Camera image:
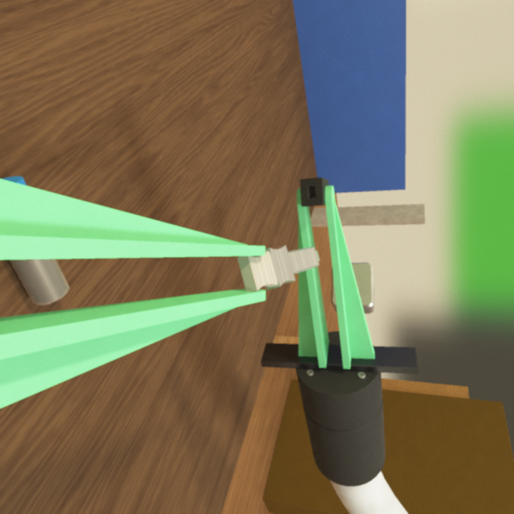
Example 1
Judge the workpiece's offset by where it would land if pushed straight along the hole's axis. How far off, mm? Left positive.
-3 mm
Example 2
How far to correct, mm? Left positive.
3 mm
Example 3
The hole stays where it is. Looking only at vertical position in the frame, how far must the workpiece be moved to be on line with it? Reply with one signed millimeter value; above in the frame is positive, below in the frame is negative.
+32 mm
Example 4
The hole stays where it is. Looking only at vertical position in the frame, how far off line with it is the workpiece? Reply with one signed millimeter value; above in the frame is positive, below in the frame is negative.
-32 mm
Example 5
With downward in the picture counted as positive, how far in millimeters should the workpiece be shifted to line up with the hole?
-32 mm
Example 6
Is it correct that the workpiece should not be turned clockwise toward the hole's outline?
No
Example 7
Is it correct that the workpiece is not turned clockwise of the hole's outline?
Yes
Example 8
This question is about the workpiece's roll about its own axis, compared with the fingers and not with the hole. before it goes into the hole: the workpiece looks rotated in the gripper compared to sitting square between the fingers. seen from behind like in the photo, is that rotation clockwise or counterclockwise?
counterclockwise
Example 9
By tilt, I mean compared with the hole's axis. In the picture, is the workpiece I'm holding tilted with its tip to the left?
No
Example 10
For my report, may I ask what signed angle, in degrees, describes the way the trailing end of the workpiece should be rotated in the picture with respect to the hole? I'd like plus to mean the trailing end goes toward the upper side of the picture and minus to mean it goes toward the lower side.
-2°
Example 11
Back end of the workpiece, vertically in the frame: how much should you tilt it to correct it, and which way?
2°, down
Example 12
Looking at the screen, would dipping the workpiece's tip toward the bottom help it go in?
No
